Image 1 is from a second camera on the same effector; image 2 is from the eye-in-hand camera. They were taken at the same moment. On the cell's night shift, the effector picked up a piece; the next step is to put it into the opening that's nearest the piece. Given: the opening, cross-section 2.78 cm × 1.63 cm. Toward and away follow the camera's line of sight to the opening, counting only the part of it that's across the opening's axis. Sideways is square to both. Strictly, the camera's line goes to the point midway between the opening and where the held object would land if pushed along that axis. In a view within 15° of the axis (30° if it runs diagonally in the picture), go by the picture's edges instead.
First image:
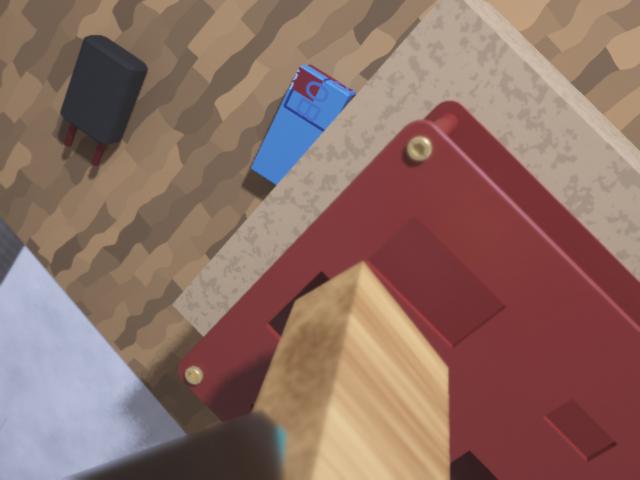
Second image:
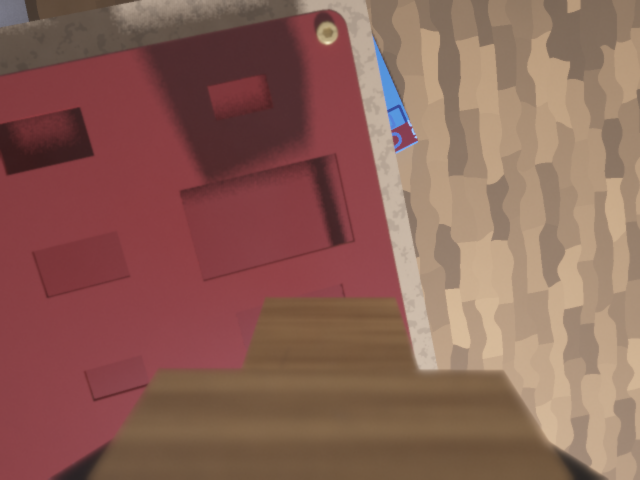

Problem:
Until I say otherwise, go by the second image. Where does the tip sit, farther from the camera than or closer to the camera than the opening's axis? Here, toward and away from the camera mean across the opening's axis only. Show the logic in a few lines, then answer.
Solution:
The second image: tip at (330, 330), opening at (296, 327)
The first image: tip at (372, 330), opening at (433, 283)
Let g be the gap along the axis, d the offset away from the second image's camera, and s the offset to the right in the second image
s ≈ 6.2 mm
In the second image it looks 4.0 mm out along the axis: 0.34 g + 0.94 d - 0.06 s = 4.0
In the first image it looks 13.1 mm out along the axis: 0.41 g - 0.91 d - 0.08 s = 13.1
Solving: g = 24.1 mm, d = -4.1 mm
Answer: closer
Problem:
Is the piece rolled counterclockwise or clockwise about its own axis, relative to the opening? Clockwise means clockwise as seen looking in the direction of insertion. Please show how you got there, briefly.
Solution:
Across its tip, its midline runs from (272, 330) to (388, 331)
Matched to the opening, that would run from (273, 342) to (387, 319)
So it's rolled about 12° clockwise
Answer: clockwise
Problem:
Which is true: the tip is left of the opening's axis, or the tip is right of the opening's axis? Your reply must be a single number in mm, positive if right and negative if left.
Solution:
6.2
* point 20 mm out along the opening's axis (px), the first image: (415, 322)
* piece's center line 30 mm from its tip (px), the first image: (352, 446)
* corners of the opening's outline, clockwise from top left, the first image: (365, 261), (414, 215), (506, 307), (451, 348)
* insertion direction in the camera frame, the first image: [0.34, -0.31, 0.89]
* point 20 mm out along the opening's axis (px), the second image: (311, 354)
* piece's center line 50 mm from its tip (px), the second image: (330, 464)
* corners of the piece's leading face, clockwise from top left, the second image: (271, 300), (388, 301), (387, 360), (272, 359)
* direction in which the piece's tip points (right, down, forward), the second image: [0.02, -0.22, 0.98]
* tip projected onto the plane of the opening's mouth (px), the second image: (310, 301)
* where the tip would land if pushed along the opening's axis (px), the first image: (400, 283)
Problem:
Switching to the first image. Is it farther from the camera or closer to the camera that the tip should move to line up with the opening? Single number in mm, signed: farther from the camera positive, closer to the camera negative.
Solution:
-3.8
